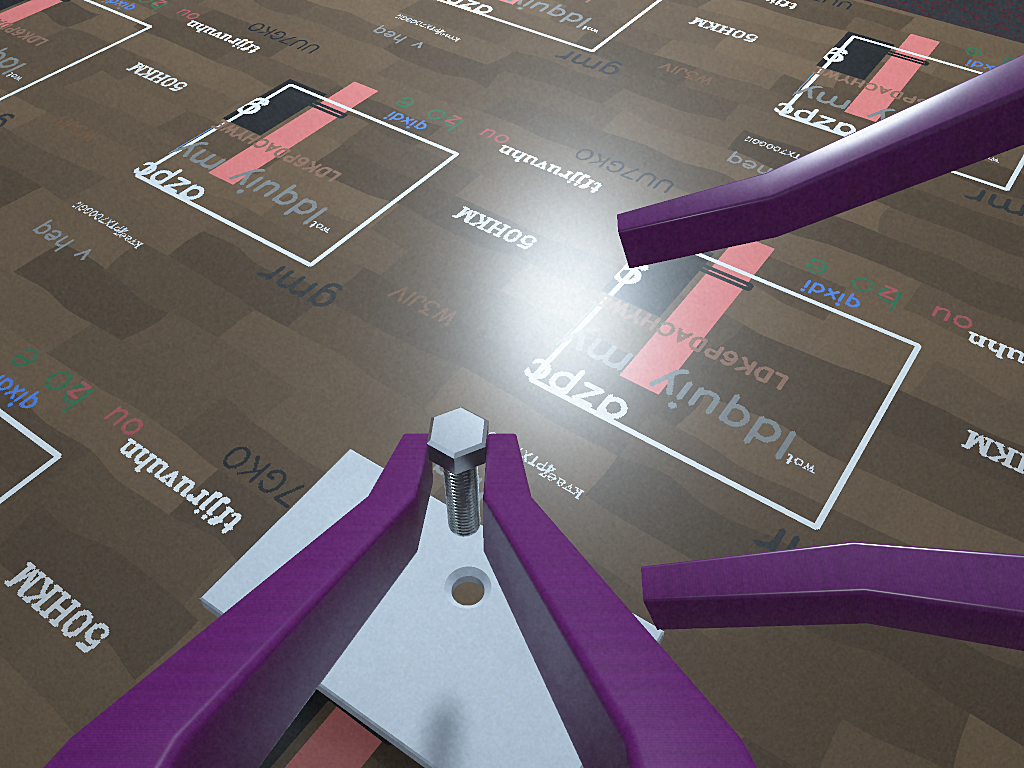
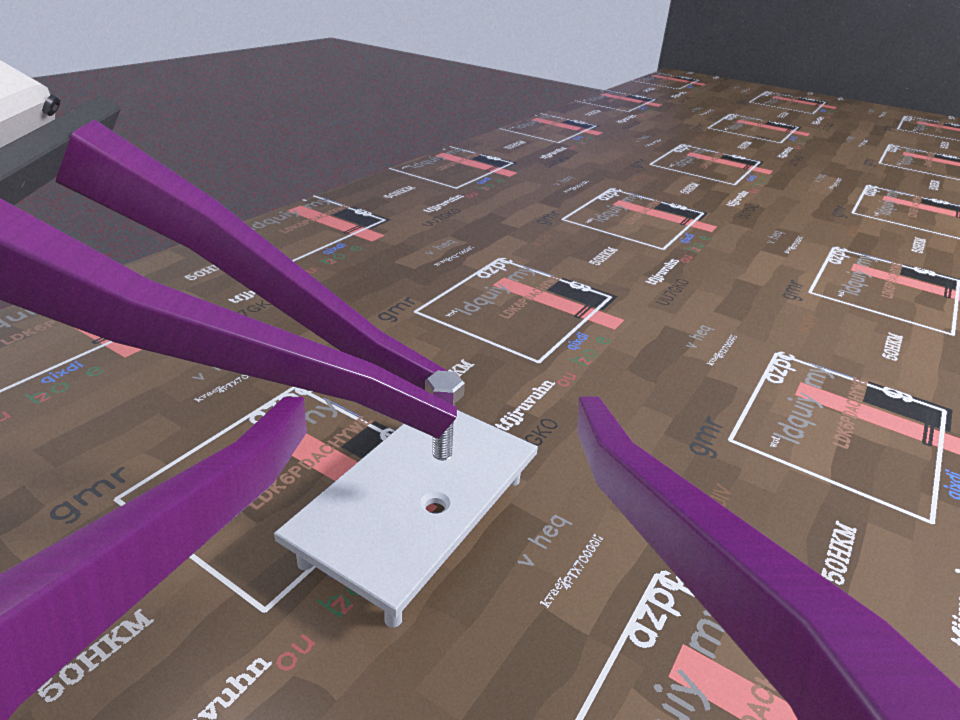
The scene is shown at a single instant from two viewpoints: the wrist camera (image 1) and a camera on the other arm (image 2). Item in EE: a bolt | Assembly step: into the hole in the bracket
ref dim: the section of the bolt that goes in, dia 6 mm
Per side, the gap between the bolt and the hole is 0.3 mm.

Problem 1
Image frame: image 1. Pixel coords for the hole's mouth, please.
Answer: (467, 587)

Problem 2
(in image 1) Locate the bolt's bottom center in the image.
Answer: (464, 523)

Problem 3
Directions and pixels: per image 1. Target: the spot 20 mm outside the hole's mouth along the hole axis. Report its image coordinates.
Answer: (463, 532)

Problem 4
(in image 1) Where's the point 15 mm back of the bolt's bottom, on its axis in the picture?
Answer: (460, 475)

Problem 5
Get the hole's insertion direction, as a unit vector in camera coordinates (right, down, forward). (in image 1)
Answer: [0.00, 0.67, 0.74]

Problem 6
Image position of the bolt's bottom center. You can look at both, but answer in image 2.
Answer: (442, 454)

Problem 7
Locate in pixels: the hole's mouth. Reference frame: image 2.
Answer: (435, 502)

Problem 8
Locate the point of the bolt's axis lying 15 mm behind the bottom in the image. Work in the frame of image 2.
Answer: (443, 414)

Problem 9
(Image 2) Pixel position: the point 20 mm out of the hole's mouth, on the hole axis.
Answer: (436, 454)

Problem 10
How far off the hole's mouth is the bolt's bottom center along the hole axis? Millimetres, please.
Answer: 20.3 mm

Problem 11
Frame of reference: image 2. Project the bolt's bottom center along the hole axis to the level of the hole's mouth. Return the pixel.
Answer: (440, 502)

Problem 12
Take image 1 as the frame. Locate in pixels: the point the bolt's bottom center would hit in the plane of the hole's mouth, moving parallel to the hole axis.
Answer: (468, 579)

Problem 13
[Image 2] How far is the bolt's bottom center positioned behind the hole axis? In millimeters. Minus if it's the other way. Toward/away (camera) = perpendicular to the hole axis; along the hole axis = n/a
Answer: -0.1

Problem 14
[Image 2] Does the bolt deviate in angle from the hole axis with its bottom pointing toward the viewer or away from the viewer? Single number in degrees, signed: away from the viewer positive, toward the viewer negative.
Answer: 0

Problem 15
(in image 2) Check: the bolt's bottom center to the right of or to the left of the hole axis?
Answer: right
